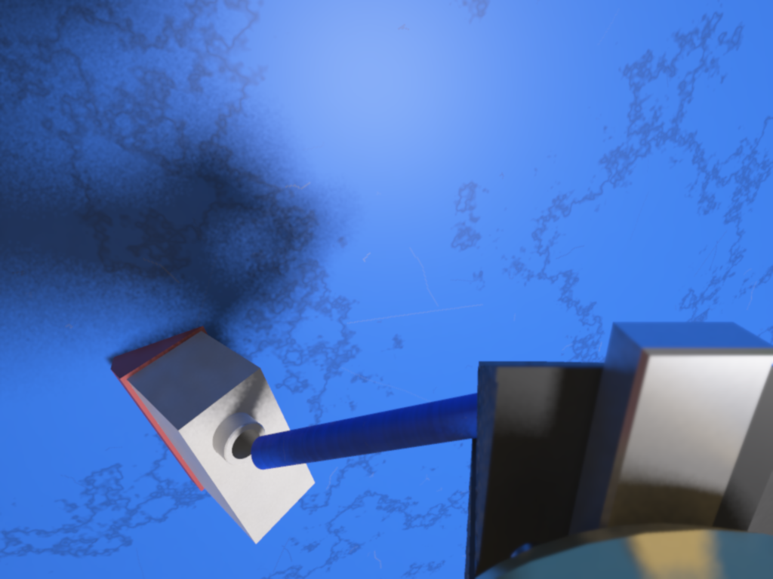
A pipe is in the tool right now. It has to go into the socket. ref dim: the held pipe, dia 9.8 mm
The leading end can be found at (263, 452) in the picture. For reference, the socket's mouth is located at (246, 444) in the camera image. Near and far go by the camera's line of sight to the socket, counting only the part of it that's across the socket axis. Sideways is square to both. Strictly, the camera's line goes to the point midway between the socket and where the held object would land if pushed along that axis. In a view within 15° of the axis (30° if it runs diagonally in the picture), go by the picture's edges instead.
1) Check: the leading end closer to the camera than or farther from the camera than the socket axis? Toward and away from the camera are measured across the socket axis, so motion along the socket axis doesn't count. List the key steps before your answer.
Leading end at (263, 452), socket at (246, 444)
Gap along the axis ≈ 10.1 mm
Pushed straight in, it lands at (245, 437)
Its miss has a component of 5.0 px closer to the camera
Scale that way ≈ 2.23 px/mm
Offset = 5.0 / 2.23 = 2.2 mm
Final answer: closer
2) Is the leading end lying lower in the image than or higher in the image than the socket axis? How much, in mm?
higher, 1.3 mm
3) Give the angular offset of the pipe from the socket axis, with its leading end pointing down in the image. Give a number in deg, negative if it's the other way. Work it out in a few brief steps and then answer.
Leading end at (263, 452)
50 mm back along its center line: (405, 427)
If it were straight, that would be at (385, 554)
The difference has a component of 109.4 px up in the image
At about 4.38 px/mm, that's 109.4 / 4.38 = 25.0 mm
Its tail end leans asin(25.0 / 50) = 30° that way, so its leading end points down in the image
Final answer: 30
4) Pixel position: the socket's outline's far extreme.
(254, 451)
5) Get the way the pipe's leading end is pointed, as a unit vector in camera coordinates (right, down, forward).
[-0.84, 0.29, 0.45]
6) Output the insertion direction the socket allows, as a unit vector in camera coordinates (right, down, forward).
[-0.74, -0.24, 0.63]
